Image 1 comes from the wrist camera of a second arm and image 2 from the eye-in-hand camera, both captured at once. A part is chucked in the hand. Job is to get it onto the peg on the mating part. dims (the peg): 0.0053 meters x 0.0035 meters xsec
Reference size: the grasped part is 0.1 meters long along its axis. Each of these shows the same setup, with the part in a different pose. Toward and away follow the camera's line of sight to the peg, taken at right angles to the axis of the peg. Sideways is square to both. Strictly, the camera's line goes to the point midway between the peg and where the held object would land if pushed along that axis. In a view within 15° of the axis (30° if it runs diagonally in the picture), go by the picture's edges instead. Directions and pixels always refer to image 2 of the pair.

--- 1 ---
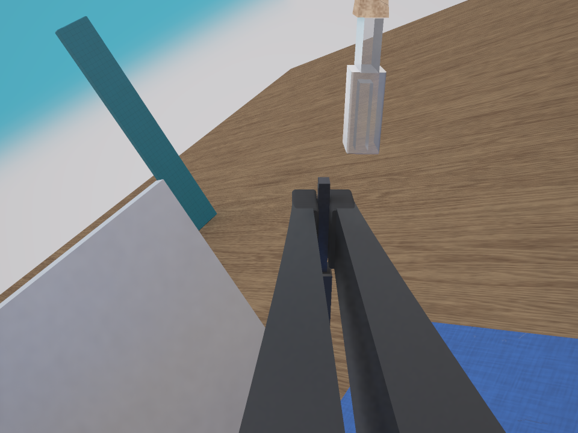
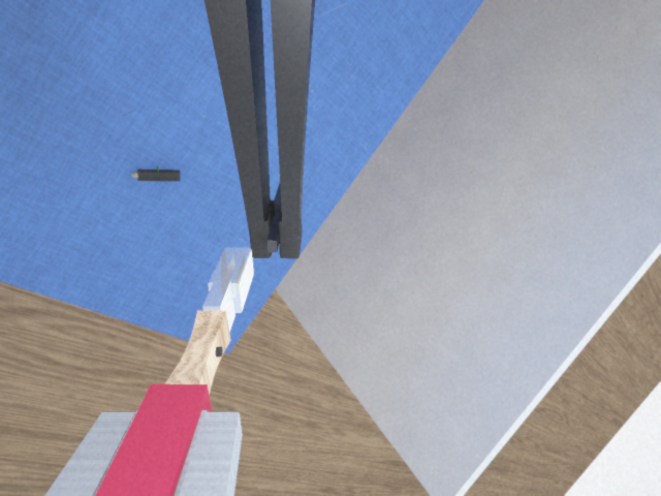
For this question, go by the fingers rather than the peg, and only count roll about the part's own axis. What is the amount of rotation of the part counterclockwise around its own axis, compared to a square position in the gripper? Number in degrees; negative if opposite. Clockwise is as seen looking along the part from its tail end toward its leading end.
0
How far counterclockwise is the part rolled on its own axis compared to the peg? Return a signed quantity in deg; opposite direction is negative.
+1
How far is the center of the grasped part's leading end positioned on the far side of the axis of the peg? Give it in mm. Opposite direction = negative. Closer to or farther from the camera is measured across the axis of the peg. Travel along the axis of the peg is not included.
+4.3
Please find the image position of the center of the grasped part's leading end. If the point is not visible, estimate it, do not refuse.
[239, 261]
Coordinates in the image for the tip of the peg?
[272, 246]
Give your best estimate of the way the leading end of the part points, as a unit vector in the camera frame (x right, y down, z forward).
[0.01, -0.47, 0.88]

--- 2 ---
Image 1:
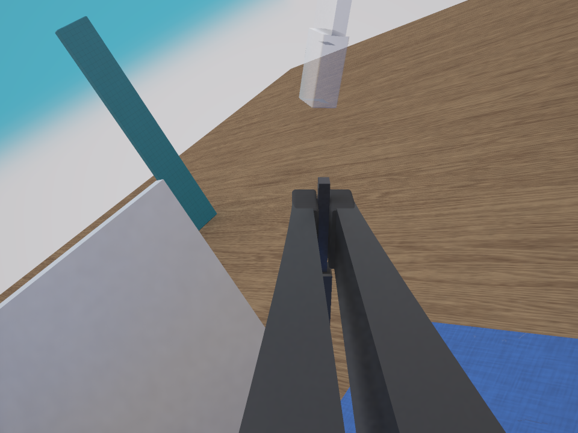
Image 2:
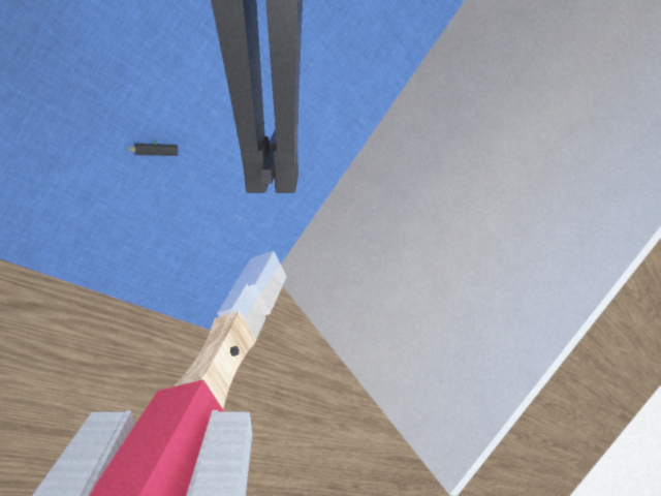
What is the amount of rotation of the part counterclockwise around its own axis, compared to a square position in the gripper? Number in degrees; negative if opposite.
+22
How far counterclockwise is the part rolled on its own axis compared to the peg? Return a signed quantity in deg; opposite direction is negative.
+23
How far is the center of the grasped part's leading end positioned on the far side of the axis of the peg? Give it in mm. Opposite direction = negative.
+26.9
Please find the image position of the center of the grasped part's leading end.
[268, 267]
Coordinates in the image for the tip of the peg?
[266, 176]
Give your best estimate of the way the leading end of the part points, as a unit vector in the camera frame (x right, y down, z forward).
[0.13, -0.44, 0.89]

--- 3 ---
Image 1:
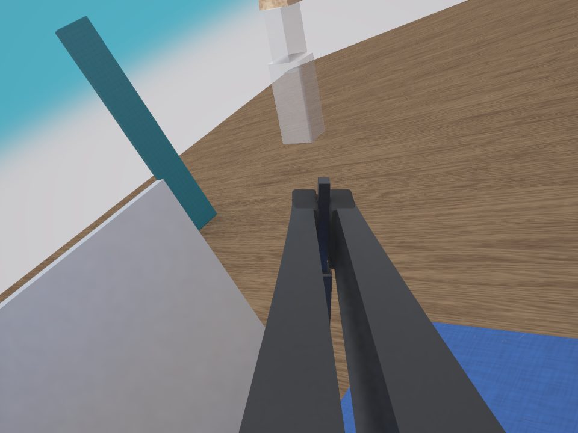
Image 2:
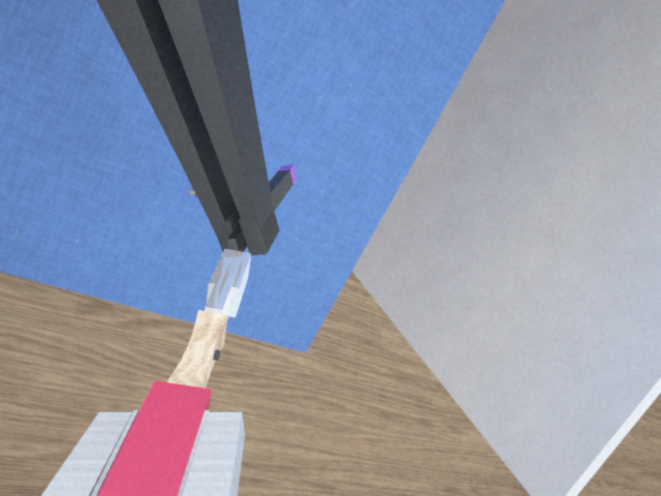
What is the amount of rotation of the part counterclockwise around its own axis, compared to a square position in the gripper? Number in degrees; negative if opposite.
-12
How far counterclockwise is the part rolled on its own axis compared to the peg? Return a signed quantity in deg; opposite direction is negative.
-22
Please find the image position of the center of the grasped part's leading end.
[236, 264]
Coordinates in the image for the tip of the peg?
[233, 244]
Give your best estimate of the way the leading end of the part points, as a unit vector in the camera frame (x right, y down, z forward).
[0.00, -0.46, 0.89]

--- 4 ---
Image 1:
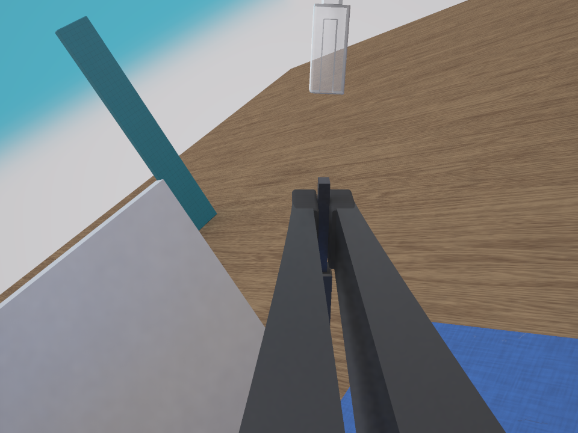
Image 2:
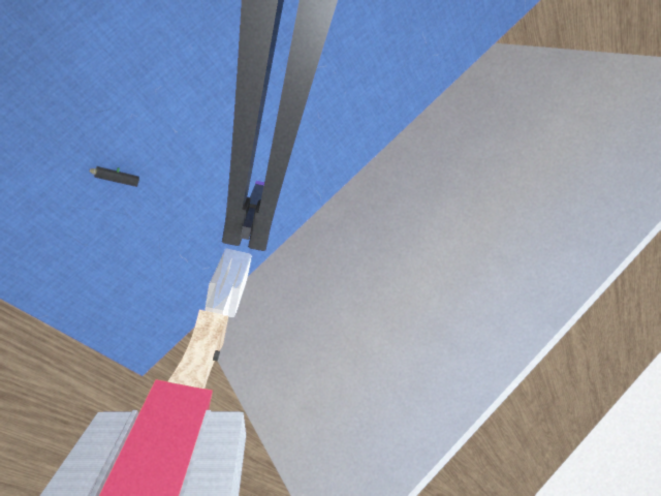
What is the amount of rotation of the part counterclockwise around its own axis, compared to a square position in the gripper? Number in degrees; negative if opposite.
-15
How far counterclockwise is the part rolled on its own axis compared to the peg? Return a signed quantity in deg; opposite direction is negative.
-1
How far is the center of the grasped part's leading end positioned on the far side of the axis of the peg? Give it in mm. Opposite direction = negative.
+3.5
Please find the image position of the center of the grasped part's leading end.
[236, 264]
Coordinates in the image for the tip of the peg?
[245, 233]
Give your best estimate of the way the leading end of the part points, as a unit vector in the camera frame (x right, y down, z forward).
[0.00, -0.46, 0.89]

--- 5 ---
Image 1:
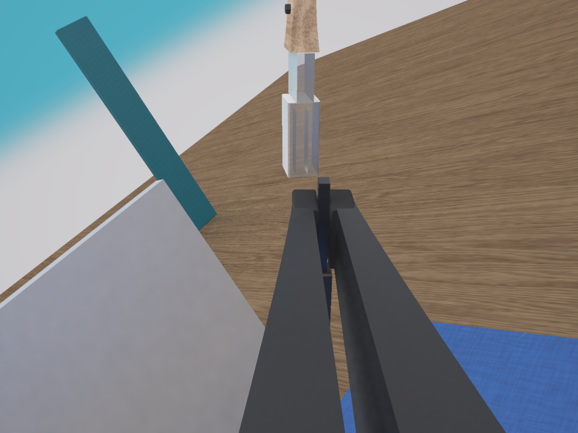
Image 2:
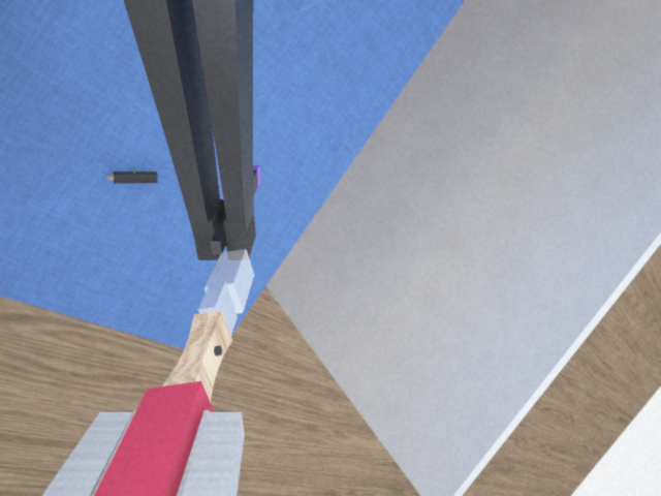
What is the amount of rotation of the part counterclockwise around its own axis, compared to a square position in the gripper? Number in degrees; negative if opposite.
+10
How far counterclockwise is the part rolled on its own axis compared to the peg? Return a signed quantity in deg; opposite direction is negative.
+10
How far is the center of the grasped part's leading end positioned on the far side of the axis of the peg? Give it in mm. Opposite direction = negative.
+2.4
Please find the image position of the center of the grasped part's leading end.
[237, 264]
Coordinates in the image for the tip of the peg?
[216, 248]
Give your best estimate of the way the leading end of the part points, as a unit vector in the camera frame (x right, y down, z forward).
[0.00, -0.46, 0.89]
